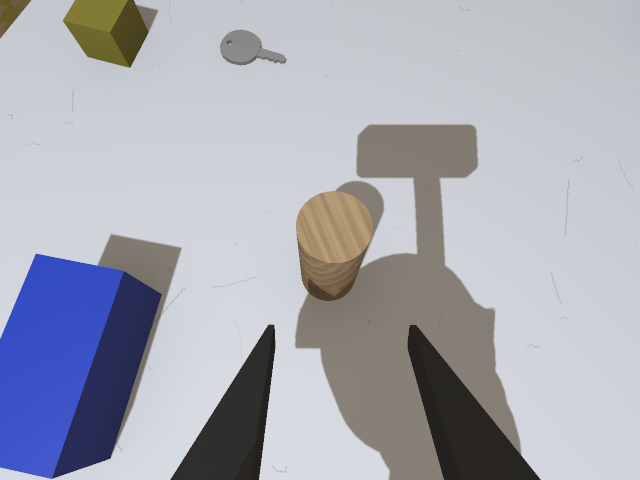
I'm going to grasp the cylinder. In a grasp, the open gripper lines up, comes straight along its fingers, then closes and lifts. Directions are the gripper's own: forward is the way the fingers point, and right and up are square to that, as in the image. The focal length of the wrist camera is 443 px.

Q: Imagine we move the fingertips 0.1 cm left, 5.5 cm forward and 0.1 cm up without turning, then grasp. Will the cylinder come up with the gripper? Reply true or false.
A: true

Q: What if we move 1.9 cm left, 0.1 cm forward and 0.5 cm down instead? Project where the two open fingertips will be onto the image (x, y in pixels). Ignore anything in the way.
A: (225, 344) and (356, 345)

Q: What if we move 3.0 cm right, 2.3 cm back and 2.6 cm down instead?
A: (358, 436) and (498, 436)

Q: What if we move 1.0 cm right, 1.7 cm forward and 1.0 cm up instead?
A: (302, 287) and (427, 288)

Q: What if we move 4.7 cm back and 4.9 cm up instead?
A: (249, 296) and (469, 296)
